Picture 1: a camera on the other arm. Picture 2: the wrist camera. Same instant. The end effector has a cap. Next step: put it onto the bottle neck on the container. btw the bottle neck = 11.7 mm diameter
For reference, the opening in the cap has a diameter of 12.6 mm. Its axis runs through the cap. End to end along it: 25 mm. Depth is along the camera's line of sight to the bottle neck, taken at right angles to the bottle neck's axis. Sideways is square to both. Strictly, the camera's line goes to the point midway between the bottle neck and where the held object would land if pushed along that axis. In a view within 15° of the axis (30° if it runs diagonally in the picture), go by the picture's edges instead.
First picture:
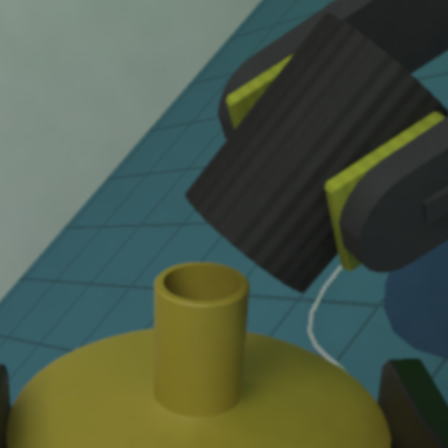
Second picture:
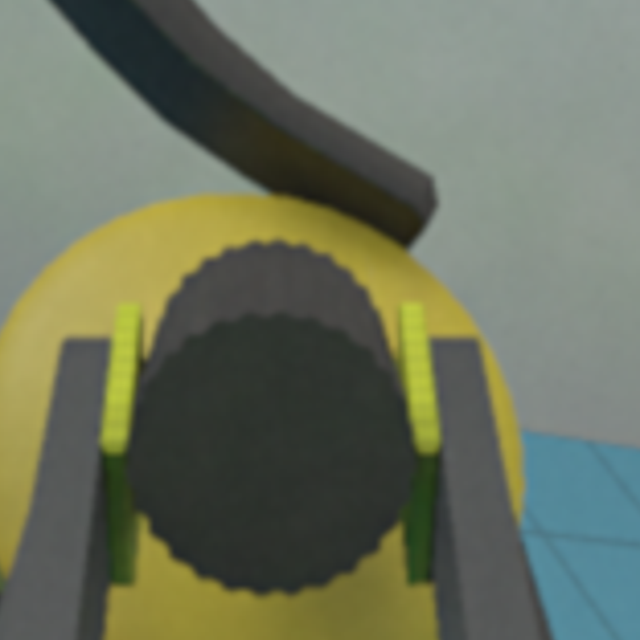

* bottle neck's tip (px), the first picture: (202, 282)
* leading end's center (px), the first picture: (244, 243)
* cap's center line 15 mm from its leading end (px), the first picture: (330, 138)
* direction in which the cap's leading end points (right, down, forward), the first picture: [-0.60, 0.72, 0.33]
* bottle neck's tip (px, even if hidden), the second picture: (299, 346)
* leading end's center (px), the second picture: (270, 354)
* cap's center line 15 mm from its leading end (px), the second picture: (270, 410)
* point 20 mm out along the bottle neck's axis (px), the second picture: (353, 235)
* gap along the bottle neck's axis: 5.9 mm
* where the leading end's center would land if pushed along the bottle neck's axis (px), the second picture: (257, 383)
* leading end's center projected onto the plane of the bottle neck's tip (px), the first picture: (241, 287)

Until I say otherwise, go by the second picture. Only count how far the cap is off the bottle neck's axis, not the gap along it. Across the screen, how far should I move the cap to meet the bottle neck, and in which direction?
1.8 mm to the right

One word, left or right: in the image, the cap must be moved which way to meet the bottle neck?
right

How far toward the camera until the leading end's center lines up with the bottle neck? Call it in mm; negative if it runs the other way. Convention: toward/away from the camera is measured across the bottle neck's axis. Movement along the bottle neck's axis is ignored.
-4.7

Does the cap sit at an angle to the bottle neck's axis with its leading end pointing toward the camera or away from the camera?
away
